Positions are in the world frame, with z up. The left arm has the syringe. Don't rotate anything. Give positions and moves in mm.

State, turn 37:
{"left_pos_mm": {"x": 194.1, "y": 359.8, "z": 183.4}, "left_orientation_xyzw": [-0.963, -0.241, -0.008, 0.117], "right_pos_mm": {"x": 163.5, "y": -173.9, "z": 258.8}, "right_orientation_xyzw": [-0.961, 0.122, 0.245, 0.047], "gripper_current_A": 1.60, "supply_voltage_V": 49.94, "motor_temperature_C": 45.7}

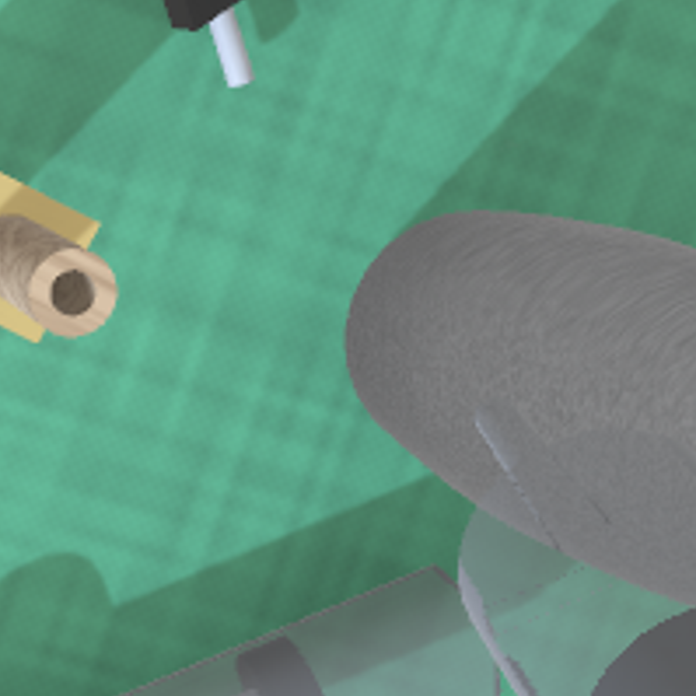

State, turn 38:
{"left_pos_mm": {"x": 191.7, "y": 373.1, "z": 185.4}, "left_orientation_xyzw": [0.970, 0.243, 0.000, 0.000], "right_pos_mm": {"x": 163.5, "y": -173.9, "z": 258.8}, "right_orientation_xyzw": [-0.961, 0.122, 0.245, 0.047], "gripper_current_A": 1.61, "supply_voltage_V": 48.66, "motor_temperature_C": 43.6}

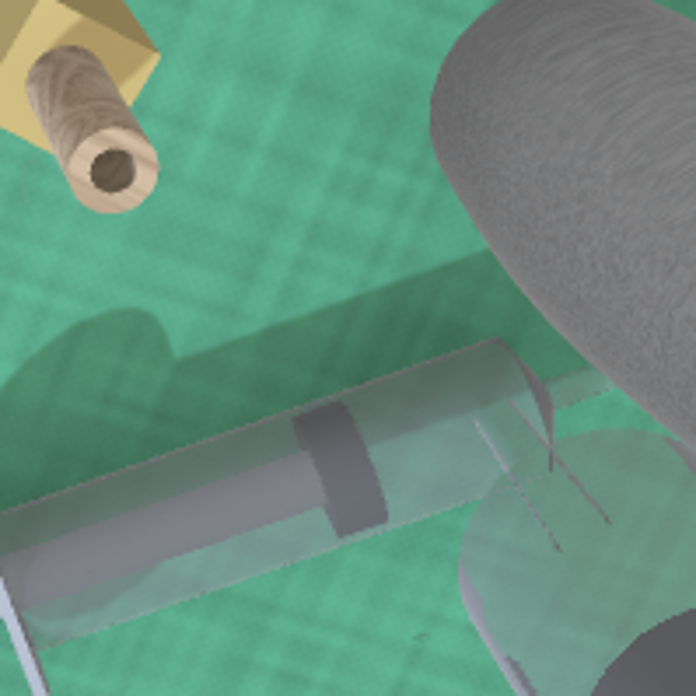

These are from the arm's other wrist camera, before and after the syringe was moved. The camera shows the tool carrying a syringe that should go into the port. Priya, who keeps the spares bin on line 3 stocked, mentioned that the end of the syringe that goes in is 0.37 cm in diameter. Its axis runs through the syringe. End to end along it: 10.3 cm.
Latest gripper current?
1.61 A

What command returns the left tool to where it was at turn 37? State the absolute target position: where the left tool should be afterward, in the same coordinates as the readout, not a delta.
{"x": 194.1, "y": 359.8, "z": 183.4}

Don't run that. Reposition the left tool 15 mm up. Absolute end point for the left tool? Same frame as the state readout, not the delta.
{"x": 191.7, "y": 373.1, "z": 200.4}
